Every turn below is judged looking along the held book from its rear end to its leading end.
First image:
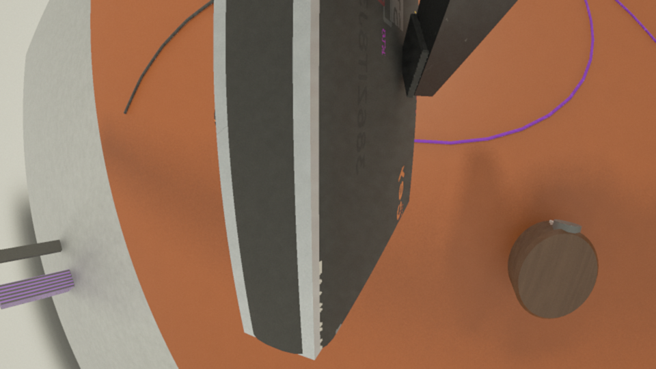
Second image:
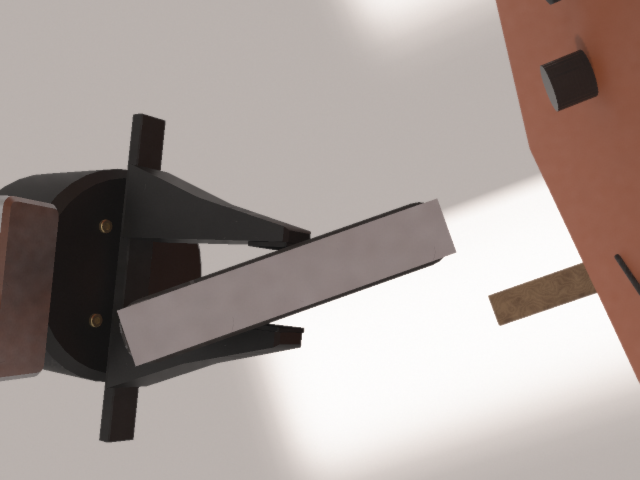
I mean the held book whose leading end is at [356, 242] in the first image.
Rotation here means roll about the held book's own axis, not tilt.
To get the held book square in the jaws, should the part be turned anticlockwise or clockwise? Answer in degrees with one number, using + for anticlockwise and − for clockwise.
24.2

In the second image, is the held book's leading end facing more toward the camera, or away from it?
toward
